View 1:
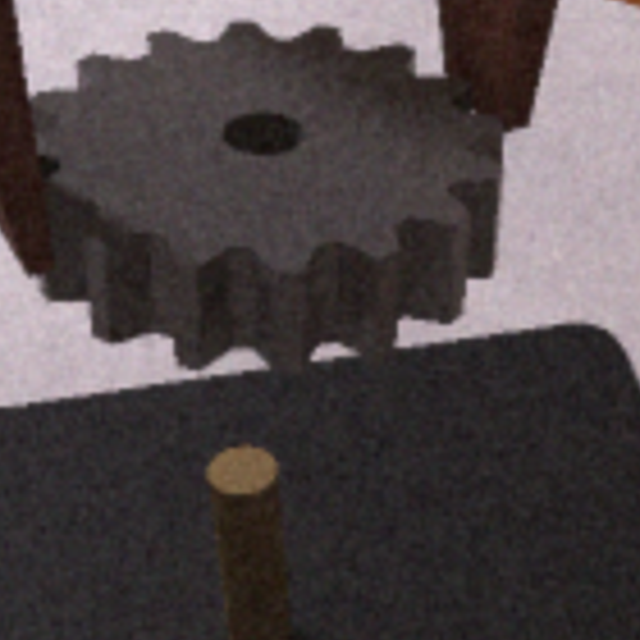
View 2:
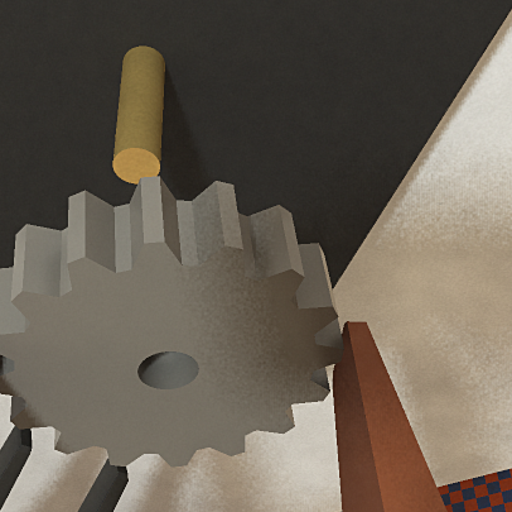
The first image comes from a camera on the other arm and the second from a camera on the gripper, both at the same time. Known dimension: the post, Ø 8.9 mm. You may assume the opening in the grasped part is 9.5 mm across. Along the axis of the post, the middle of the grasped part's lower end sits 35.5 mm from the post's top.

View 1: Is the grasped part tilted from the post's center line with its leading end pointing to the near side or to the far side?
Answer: near side
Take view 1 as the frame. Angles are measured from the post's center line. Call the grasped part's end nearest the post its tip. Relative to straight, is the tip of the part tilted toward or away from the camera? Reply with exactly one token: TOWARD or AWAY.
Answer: TOWARD
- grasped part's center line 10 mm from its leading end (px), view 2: (167, 353)
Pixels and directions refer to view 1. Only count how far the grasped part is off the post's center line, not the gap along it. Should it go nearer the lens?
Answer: Yes
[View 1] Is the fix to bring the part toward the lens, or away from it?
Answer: Toward the lens, 3.0 mm.
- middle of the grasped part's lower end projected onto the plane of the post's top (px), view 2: (169, 163)
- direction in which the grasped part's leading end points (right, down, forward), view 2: [-0.11, -0.75, 0.65]
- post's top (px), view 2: (136, 166)
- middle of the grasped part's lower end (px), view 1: (264, 232)
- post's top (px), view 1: (242, 470)
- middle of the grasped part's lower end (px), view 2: (164, 306)
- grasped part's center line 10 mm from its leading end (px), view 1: (263, 159)
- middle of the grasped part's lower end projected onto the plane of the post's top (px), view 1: (283, 450)
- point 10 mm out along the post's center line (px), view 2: (133, 202)
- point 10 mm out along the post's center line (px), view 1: (236, 413)
